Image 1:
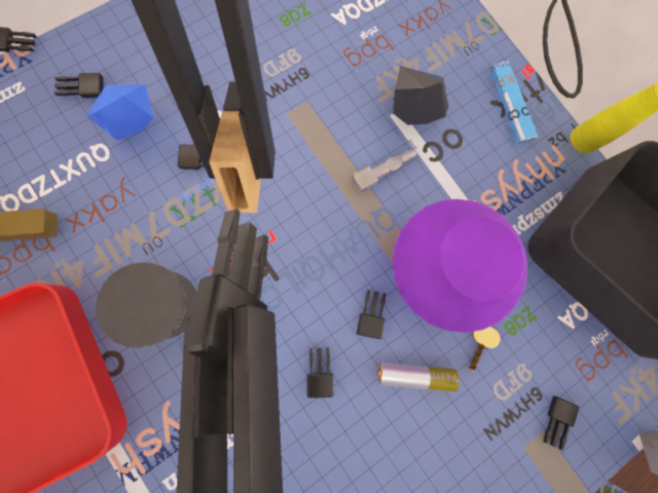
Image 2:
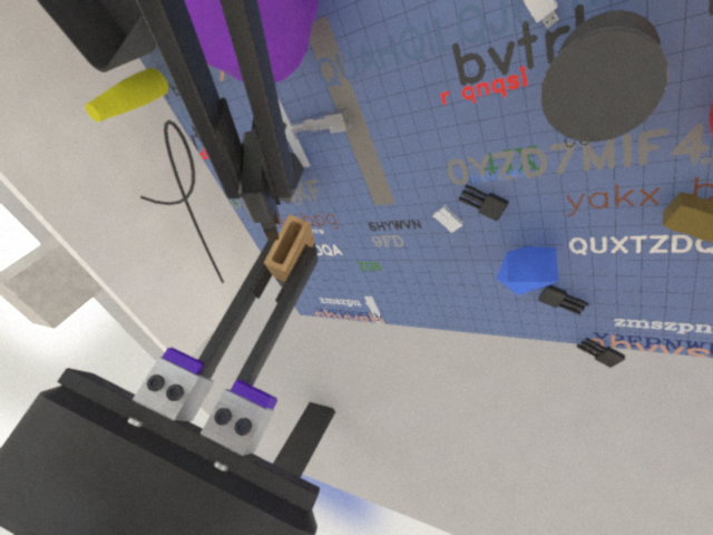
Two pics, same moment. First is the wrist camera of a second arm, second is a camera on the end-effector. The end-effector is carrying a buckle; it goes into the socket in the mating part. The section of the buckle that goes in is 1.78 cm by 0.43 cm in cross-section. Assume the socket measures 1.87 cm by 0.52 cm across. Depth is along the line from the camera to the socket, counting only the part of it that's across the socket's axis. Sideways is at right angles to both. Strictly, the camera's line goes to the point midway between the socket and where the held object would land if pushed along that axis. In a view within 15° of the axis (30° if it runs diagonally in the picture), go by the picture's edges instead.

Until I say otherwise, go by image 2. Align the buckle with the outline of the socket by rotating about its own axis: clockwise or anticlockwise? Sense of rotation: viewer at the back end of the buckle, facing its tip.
Clockwise

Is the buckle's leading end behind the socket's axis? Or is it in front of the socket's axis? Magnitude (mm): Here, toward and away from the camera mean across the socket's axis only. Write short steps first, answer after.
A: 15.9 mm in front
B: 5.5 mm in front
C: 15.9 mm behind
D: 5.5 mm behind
Image 2: tip at (274, 220), socket at (287, 242)
Image 1: tip at (247, 225), socket at (234, 189)
Let g be the gap along the axis, d the offset away from image 2's camera, and s the offset to the right in image 2
s ≈ -1.0 mm
In image 2 it looks 9.5 mm out along the axis: 0.38 g + 0.93 d + 0.01 s = 9.5
In image 1 it looks 9.5 mm out along the axis: 0.76 g + 0.24 d + 0.61 s = 9.5
Solving: g = 11.6 mm, d = 5.5 mm
So: D

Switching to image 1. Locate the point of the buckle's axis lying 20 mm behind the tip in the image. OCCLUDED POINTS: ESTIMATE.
(237, 286)

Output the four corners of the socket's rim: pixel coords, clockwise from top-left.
(218, 167), (236, 167), (249, 208), (233, 208)

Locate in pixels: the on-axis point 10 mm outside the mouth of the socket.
(230, 215)

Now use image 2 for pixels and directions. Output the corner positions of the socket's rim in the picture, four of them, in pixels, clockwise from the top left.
(291, 220), (303, 224), (282, 265), (270, 260)

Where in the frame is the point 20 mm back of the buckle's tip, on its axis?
(264, 195)

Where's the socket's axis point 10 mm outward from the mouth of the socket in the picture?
(282, 233)

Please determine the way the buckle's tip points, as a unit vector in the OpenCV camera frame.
[-0.04, 0.30, 0.95]

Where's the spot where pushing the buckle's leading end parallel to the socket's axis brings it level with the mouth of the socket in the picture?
(279, 231)

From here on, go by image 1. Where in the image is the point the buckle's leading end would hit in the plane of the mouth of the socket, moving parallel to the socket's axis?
(252, 195)

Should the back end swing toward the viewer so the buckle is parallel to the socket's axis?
Yes

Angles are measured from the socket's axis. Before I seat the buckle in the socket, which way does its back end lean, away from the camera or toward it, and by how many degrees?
Away from the camera, by 2 degrees.
